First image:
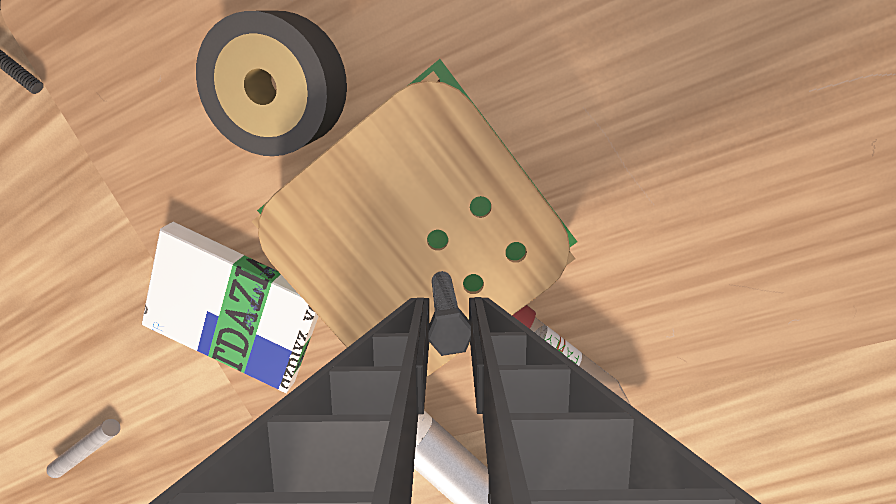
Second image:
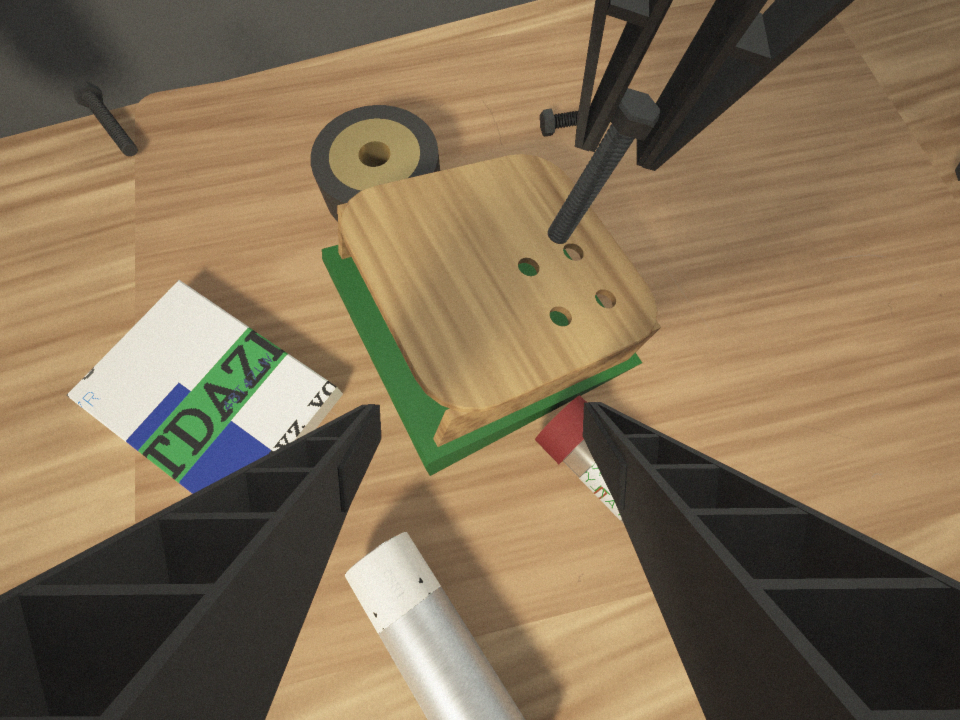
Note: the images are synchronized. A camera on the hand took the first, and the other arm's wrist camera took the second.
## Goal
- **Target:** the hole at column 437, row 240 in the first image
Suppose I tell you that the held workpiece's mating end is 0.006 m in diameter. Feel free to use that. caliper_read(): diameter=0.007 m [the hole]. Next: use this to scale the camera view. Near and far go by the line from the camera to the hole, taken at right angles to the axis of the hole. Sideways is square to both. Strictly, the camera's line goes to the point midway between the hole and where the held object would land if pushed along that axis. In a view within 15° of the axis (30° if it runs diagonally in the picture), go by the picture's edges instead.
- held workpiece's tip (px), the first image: [441, 280]
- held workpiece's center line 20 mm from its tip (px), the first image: [445, 303]
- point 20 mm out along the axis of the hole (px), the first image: [436, 255]
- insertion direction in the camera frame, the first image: [0.00, -0.24, 0.97]
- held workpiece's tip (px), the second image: [557, 235]
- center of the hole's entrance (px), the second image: [528, 266]
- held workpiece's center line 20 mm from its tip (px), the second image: [591, 180]
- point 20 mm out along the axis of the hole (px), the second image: [550, 223]
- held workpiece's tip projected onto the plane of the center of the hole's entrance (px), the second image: [531, 285]
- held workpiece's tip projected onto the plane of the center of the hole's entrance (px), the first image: [442, 260]
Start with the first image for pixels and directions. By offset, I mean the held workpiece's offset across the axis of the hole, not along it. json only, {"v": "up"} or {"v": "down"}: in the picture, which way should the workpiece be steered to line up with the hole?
{"v": "up"}
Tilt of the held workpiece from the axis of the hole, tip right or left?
left
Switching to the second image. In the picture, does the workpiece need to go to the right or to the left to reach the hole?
It needs to go to the left.
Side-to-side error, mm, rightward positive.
3.2 mm
